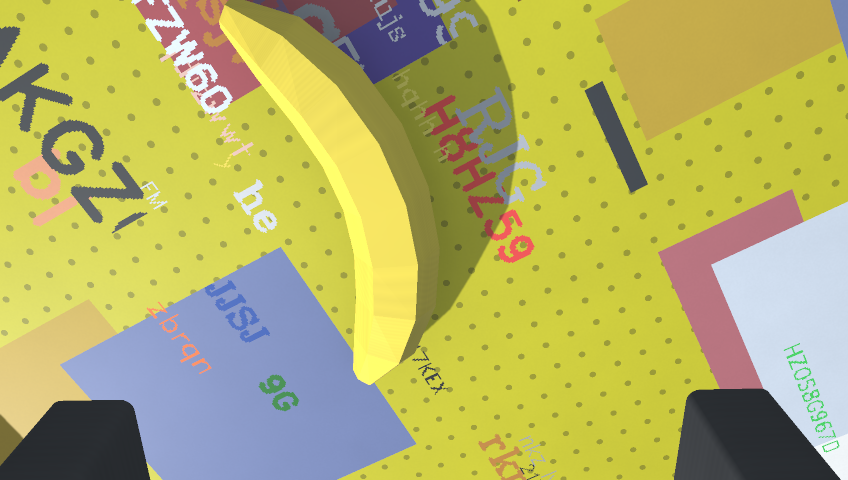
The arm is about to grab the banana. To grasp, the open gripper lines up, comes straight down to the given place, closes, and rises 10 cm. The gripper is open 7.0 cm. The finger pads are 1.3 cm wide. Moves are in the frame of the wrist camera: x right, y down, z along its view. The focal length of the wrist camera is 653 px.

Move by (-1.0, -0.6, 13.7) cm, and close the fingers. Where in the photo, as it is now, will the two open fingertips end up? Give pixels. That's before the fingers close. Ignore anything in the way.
(286, 301) and (491, 297)

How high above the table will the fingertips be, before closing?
0.7 cm

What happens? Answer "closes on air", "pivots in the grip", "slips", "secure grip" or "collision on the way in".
secure grip

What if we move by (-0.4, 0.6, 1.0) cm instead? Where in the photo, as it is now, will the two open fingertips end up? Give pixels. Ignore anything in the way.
(147, 469) and (626, 461)

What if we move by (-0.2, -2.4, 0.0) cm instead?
(131, 266) and (664, 256)

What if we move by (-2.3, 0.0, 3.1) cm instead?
(89, 391) and (480, 384)
